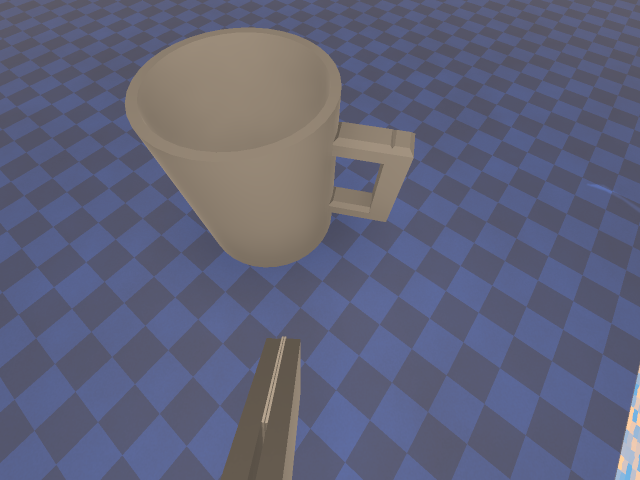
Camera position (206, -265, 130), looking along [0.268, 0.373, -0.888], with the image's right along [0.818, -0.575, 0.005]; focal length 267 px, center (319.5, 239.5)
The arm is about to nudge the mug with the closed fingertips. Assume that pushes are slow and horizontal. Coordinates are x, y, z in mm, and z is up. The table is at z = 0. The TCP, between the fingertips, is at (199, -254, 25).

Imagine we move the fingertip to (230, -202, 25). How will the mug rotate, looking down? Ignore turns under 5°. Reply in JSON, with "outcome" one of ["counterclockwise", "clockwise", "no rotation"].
{"outcome": "no rotation"}

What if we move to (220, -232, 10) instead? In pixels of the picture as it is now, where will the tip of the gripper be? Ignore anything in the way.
(301, 293)
